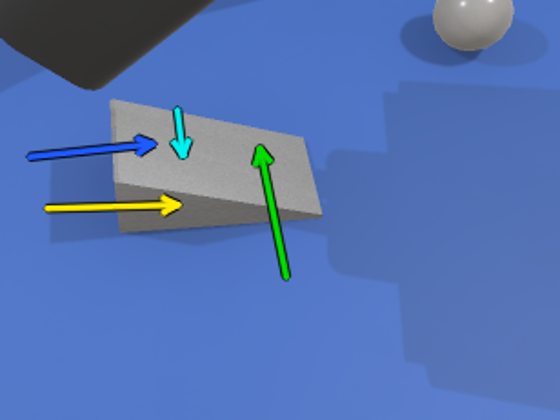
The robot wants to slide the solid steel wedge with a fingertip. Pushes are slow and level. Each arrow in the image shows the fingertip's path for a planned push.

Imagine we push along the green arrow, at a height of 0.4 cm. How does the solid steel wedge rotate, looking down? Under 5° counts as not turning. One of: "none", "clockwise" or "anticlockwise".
anticlockwise
